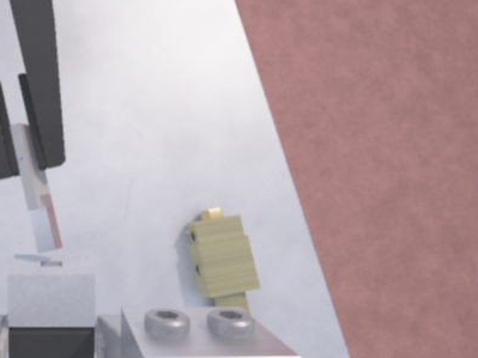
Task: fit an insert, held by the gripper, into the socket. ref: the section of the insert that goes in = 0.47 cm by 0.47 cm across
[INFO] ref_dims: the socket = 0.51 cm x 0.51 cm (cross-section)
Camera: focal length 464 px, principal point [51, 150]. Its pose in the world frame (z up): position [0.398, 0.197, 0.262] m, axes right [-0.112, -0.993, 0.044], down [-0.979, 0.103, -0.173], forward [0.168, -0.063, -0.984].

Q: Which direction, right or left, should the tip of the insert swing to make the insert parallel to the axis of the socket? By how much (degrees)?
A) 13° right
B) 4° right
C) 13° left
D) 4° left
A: C
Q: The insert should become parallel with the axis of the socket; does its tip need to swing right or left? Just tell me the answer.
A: Left
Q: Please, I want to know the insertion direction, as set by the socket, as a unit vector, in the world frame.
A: [-0.98, 0.10, -0.19]
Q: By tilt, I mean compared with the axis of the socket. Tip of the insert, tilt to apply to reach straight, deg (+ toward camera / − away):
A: -11°
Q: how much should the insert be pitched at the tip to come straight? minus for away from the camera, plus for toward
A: -11°
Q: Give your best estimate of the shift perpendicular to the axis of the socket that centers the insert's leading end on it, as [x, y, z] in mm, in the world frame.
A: [-0.3, -0.1, 1.5]
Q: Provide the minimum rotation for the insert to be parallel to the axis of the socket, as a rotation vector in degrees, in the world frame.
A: [1, -11, -12]
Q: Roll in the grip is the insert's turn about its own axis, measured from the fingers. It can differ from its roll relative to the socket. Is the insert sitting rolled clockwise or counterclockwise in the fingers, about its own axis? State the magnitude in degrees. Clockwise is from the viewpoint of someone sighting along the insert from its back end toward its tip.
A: Unclear from this view: probably between 28° clockwise and 2° counterclockwise. A closer look or another angle would help.
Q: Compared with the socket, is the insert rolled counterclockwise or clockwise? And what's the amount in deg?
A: Unclear from this view: probably between 40° clockwise and 10° clockwise. I'd look again from closer, or from another side.
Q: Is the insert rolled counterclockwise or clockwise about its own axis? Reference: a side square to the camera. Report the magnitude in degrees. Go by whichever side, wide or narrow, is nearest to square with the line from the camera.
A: Unclear from this view: somewhere between 43° clockwise and 13° clockwise. A closer look or another angle would help.
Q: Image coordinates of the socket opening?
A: [51, 263]
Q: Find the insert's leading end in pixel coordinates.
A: [50, 250]
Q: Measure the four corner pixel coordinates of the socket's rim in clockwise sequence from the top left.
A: [41, 260], [61, 260], [62, 266], [40, 266]
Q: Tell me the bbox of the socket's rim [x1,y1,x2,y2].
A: [40, 260, 62, 266]
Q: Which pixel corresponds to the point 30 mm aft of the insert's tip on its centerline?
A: [23, 132]
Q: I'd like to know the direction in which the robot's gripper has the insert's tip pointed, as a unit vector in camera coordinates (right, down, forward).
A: [0.22, 0.96, -0.17]
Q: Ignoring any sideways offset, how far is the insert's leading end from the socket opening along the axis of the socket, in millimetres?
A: 2.7 mm
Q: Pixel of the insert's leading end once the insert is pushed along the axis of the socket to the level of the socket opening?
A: [50, 261]
